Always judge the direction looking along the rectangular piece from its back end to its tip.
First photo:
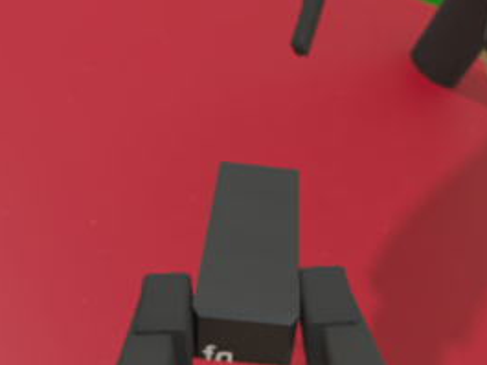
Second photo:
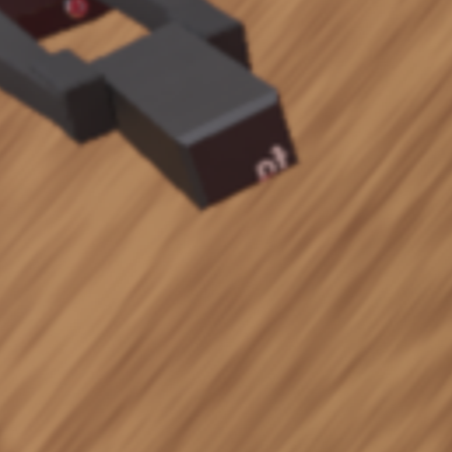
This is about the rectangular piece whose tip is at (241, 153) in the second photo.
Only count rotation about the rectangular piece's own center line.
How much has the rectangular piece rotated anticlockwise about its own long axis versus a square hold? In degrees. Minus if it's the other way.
-6
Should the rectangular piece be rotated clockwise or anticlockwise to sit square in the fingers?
Anticlockwise
